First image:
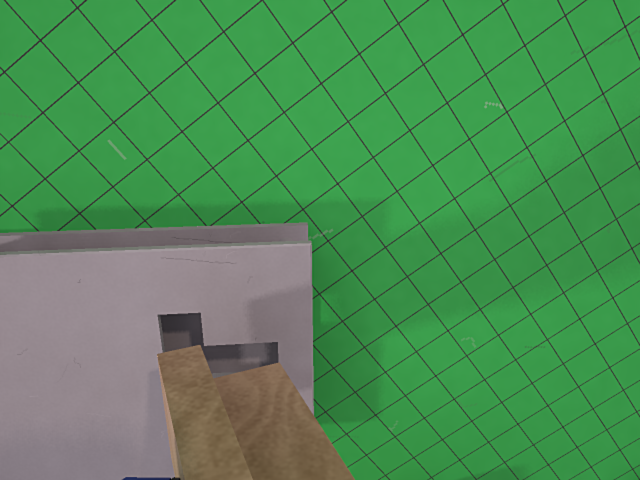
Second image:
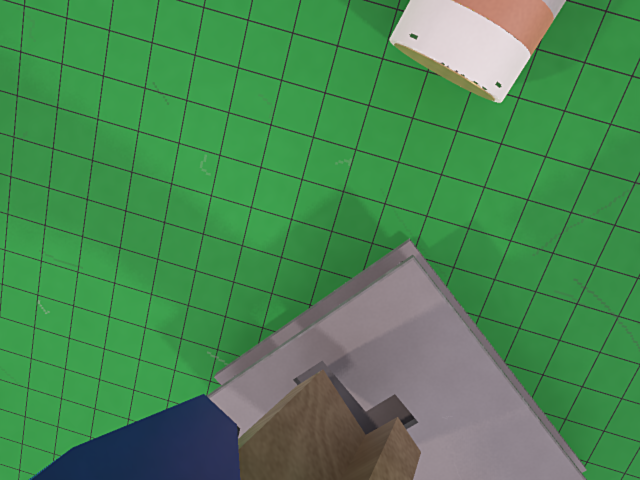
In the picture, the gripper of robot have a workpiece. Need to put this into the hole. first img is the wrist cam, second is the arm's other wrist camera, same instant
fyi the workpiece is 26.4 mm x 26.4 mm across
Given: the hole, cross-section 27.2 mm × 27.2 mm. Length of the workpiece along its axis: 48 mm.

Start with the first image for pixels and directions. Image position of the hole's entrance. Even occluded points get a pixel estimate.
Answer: [221, 361]

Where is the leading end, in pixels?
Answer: [224, 392]

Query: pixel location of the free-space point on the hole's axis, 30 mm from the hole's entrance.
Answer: [207, 454]

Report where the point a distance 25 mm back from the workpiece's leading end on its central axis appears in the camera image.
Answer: [255, 467]

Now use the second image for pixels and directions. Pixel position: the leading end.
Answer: [340, 427]

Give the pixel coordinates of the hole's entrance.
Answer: [341, 409]

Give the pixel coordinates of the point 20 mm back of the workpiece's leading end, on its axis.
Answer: [311, 469]

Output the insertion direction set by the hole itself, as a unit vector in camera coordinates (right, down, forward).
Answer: [0.11, -0.29, 0.95]

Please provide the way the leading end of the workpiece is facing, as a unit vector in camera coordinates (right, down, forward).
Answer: [0.32, -0.06, 0.94]

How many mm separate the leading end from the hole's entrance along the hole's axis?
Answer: 9.6 mm

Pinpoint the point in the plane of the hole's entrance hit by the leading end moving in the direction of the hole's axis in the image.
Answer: [343, 402]

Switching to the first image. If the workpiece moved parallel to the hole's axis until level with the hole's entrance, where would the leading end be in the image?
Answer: [228, 367]

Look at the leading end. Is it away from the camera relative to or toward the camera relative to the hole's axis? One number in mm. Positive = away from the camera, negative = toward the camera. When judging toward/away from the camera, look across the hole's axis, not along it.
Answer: +1.4

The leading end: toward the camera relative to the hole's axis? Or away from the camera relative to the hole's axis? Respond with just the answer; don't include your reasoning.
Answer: Away

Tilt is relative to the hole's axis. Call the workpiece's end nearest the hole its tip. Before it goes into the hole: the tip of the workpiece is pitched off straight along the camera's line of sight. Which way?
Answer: Away from the lens

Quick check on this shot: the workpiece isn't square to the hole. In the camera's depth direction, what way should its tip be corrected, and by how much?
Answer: Toward the camera, 5.8°

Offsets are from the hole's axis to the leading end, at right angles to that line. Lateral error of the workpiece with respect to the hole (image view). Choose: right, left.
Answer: Right

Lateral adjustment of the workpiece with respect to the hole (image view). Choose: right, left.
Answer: Left

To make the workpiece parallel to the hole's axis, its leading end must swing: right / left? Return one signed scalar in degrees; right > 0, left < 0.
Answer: +17.0

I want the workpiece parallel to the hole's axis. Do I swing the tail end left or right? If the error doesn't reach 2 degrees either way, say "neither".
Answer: Left
